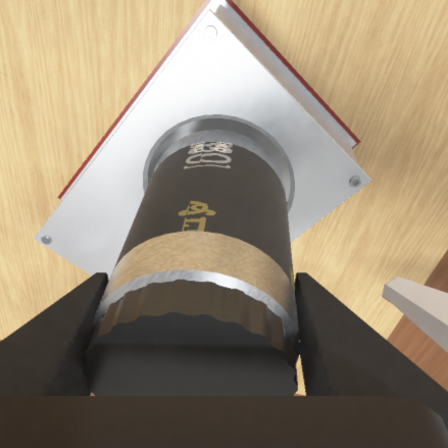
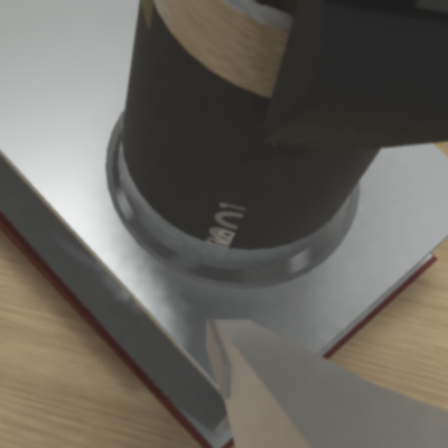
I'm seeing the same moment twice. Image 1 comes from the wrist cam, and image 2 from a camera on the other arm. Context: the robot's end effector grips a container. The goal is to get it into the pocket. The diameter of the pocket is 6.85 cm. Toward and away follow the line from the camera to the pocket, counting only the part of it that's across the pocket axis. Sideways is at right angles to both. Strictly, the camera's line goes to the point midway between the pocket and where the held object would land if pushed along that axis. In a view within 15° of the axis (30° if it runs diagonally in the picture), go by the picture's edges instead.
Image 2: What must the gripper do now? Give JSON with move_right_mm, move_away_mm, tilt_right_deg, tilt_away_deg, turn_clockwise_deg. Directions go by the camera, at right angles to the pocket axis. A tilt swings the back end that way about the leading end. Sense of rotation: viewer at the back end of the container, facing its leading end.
{"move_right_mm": 1.0, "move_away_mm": 0.4, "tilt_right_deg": 0, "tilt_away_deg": 0, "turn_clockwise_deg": 0}

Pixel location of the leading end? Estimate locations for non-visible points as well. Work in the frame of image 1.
(218, 193)

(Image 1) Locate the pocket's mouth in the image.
(218, 190)

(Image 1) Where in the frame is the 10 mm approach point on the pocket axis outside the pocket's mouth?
(216, 201)

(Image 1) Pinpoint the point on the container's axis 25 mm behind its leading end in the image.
(214, 221)

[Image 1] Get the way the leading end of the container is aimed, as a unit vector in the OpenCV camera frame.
[0.06, -0.64, 0.76]

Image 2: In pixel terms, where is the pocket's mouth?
(233, 169)

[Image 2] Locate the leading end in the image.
(229, 169)

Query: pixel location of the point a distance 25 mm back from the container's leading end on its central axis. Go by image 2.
(248, 120)

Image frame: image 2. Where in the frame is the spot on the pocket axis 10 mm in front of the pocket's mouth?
(240, 151)

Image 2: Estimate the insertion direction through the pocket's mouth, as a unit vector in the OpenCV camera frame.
[-0.06, 0.39, 0.92]

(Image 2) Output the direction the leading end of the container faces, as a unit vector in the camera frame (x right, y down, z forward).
[-0.06, 0.39, 0.92]

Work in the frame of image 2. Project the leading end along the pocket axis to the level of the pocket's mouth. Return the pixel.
(229, 169)

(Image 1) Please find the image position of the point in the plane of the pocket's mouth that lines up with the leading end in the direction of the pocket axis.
(218, 192)
